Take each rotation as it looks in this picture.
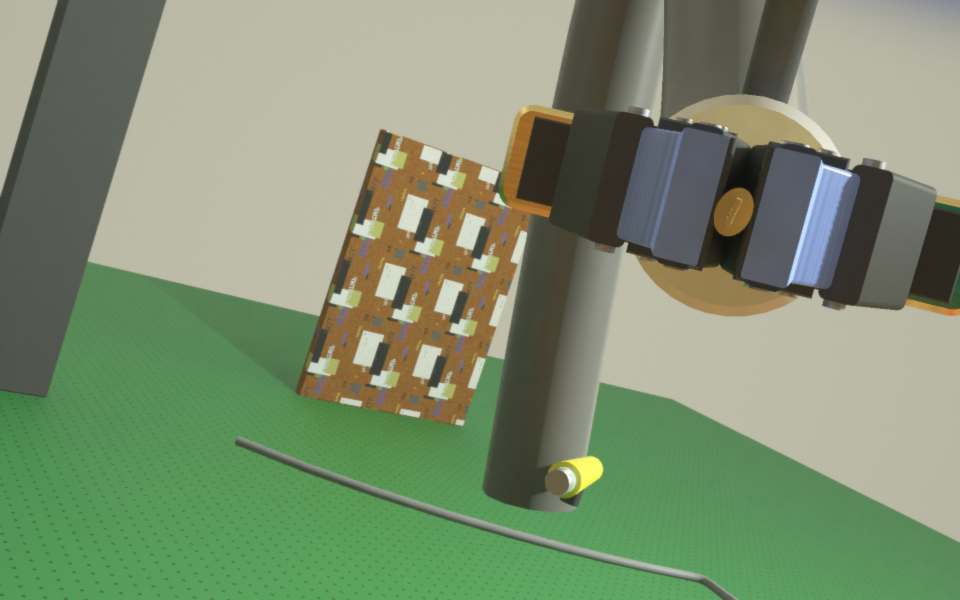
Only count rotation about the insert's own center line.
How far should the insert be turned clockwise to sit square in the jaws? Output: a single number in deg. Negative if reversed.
-11.0
